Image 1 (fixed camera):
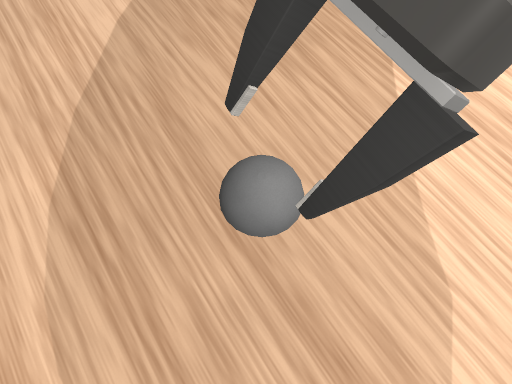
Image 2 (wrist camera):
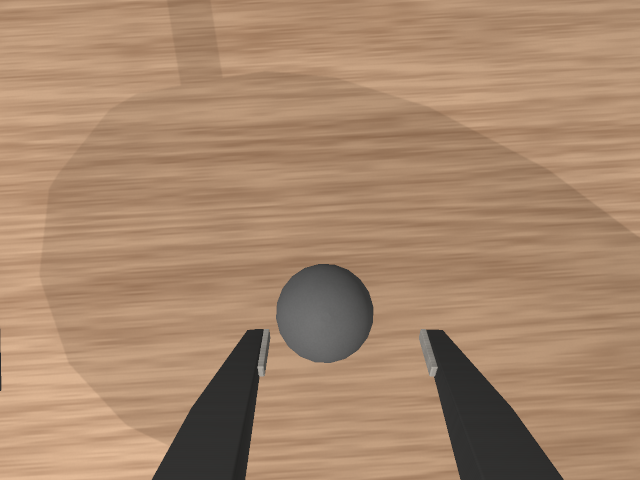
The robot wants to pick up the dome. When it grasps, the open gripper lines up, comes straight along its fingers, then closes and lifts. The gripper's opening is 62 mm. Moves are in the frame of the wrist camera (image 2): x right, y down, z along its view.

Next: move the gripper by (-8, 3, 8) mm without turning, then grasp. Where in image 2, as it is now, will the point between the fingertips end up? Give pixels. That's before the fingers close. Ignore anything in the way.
(325, 336)

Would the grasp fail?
Yes

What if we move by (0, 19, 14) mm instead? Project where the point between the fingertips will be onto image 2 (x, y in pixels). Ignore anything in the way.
(342, 367)

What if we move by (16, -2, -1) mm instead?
(383, 329)
